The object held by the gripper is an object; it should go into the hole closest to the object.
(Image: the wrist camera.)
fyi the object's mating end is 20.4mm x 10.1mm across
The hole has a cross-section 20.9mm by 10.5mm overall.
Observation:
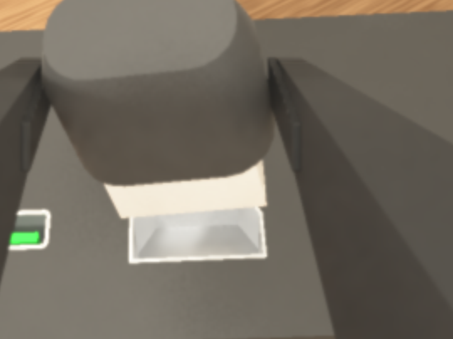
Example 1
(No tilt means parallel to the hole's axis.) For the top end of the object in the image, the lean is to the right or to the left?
left
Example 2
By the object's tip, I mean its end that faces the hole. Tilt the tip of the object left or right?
Left
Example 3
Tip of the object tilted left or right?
Right
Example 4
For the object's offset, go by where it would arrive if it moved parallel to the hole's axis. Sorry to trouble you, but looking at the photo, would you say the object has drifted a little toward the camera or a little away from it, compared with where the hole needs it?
toward
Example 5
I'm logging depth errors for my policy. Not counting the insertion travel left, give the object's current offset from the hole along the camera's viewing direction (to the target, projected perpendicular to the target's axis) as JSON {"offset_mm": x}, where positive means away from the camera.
{"offset_mm": -4}
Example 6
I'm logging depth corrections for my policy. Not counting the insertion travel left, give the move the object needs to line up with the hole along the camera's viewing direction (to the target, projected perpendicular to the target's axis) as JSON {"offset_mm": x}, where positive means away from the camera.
{"offset_mm": 4}
